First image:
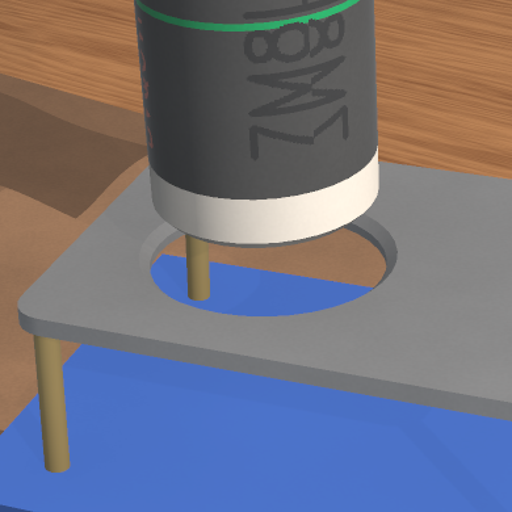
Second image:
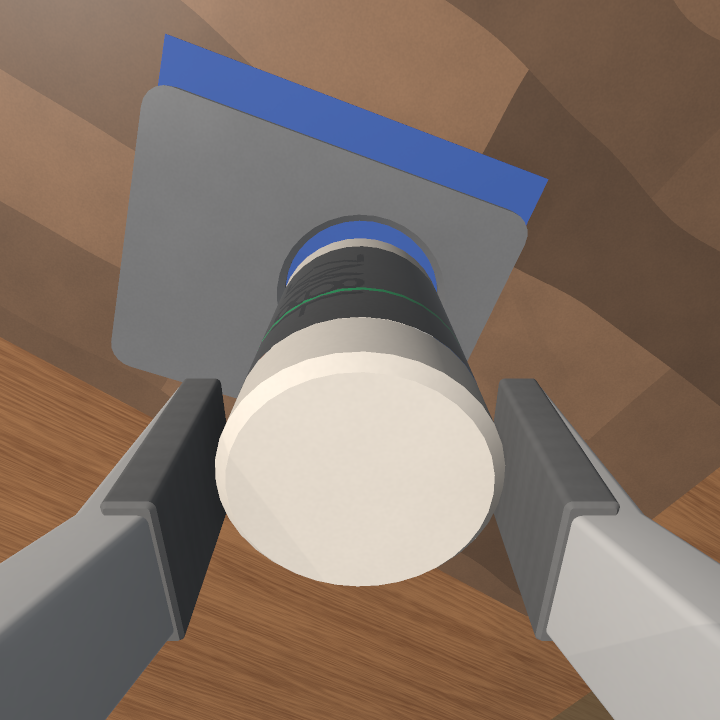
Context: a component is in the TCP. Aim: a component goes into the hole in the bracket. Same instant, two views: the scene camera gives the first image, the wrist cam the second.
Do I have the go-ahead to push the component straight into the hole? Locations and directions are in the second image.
Yes. It's lined up and straight, so slide it straight in.
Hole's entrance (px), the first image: (267, 253)
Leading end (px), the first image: (265, 198)
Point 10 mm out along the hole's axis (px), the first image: (266, 206)
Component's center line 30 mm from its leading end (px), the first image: (256, 53)
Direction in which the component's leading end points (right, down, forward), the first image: [0.08, 0.85, 0.51]
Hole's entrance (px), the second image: (360, 300)
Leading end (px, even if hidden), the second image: (360, 315)
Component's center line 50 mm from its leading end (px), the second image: (360, 409)
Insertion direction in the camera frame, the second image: [0.03, -0.45, 0.89]
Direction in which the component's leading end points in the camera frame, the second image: [0.00, -0.43, 0.90]
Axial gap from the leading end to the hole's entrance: 0.012 m
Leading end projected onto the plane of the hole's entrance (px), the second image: (361, 300)
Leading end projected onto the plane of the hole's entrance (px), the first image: (266, 253)
